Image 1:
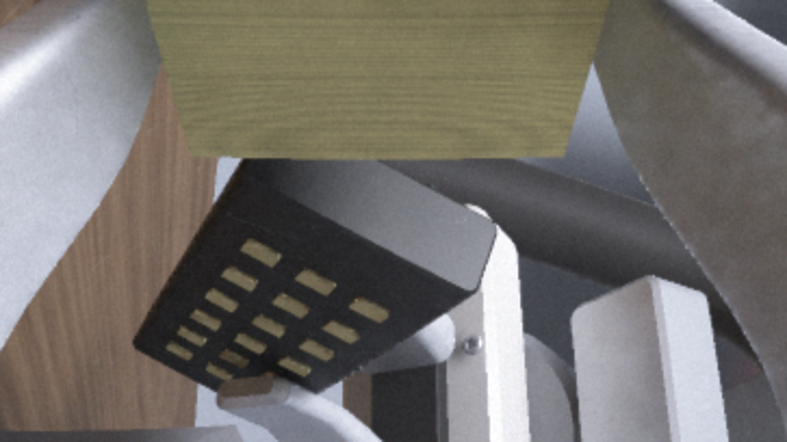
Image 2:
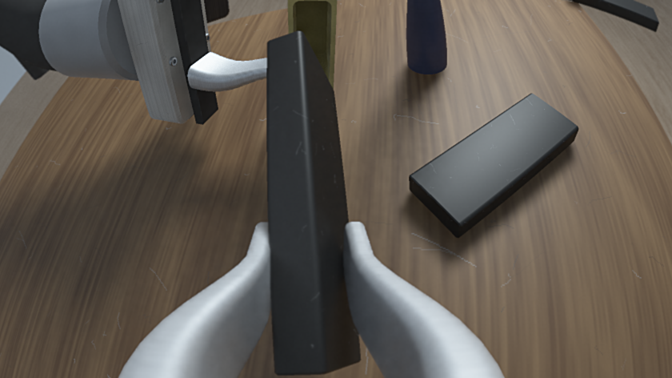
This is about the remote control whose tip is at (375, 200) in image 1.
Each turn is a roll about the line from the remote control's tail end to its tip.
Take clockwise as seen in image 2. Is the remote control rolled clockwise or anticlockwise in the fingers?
anticlockwise
